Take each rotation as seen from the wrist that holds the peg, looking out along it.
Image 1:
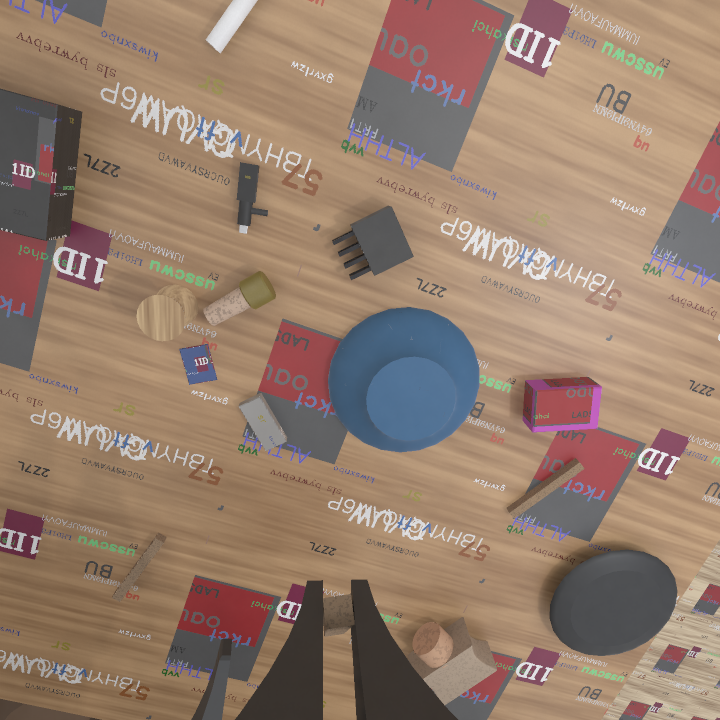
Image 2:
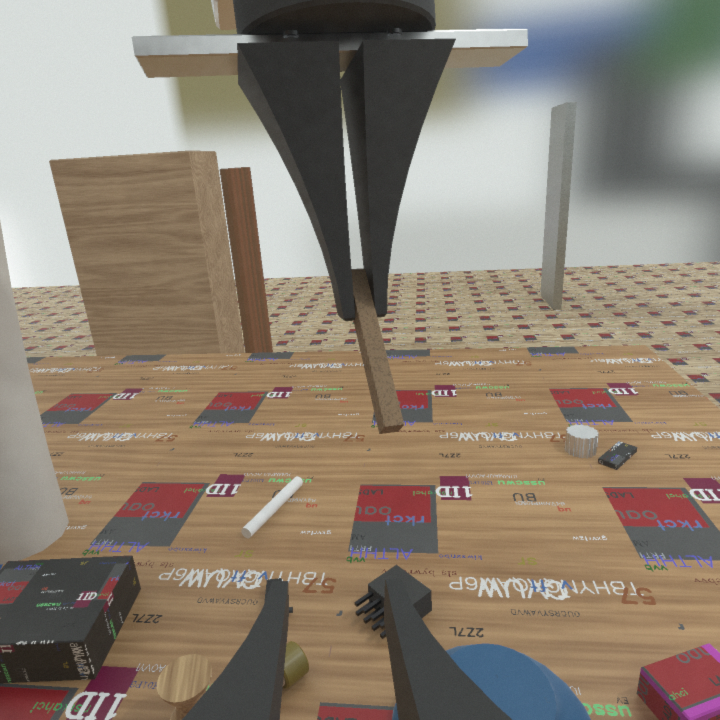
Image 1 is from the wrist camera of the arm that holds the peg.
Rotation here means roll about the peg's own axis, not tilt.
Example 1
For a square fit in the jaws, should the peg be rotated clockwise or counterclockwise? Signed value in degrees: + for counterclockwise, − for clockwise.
-7
